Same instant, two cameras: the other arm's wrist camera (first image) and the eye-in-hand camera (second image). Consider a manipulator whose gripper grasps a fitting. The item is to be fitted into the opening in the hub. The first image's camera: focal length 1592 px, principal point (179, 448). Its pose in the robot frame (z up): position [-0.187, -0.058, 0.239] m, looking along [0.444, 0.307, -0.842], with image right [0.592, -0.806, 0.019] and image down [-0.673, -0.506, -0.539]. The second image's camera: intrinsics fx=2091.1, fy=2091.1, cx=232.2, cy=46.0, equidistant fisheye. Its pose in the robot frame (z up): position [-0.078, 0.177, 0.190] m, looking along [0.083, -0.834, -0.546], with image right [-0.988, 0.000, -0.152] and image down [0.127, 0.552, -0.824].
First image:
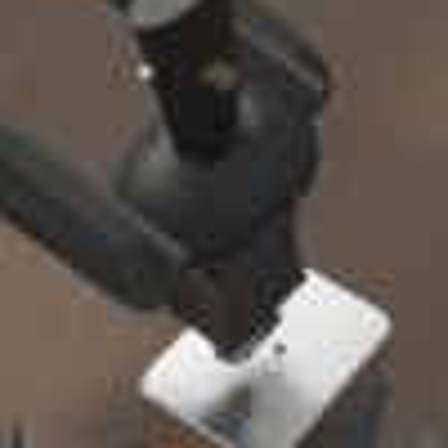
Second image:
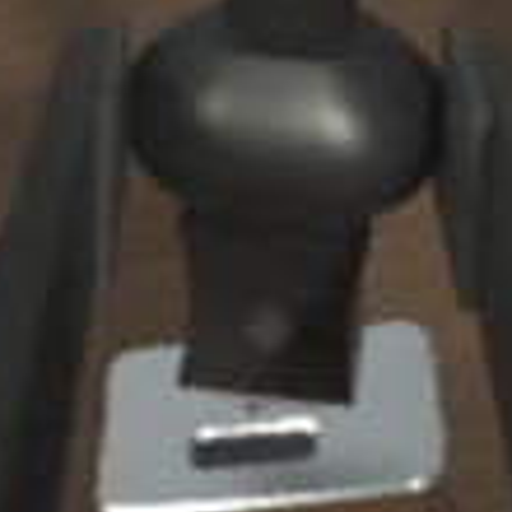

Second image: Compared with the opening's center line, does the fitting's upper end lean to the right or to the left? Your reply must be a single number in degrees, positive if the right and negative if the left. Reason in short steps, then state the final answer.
Bottom at (269, 395)
30 mm back along its center line: (282, 172)
If it were straight, that would be at (224, 164)
The difference has a component of 54.4 px to the right
At about 10.69 px/mm, that's 54.4 / 10.69 = 5.1 mm
Its upper end leans asin(5.1 / 30) = 10° that way, so its bottom points to the left
Final answer: 10
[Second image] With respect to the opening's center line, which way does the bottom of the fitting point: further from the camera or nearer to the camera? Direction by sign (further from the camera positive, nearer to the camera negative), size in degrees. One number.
4
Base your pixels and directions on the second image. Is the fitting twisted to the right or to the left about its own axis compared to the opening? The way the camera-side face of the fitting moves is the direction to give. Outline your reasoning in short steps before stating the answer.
Across its bottom, its midline runs from (215, 389) to (325, 401)
Matched to the opening, that would run from (214, 393) to (325, 396)
So it's rolled about 7° to the left
Final answer: Left
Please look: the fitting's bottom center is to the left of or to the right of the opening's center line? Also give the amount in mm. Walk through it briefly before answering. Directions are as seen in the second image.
Bottom at (269, 395), opening at (254, 444)
Gap along the axis ≈ 6.7 mm
Pushed straight in, it lands at (279, 441)
Its miss has a component of 25.1 px to the right
Scale that way ≈ 9.55 px/mm
Offset = 25.1 / 9.55 = 2.6 mm
Final answer: 2.6 mm right
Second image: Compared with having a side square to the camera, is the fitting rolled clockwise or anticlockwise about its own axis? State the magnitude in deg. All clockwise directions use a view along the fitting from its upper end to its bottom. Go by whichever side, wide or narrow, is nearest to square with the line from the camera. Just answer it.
5° clockwise
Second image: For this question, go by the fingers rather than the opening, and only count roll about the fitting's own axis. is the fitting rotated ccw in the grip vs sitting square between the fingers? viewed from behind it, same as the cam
no
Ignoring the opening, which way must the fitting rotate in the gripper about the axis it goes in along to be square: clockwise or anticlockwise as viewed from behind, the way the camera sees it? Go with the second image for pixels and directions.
anticlockwise
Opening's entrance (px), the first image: (249, 331)
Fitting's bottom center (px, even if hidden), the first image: (242, 316)
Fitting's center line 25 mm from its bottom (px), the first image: (225, 225)
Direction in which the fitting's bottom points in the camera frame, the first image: [0.13, 0.44, 0.89]
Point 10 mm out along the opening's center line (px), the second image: (239, 375)
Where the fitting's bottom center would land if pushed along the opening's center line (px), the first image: (240, 342)
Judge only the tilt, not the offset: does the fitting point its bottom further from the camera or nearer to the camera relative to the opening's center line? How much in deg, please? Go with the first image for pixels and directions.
7° further
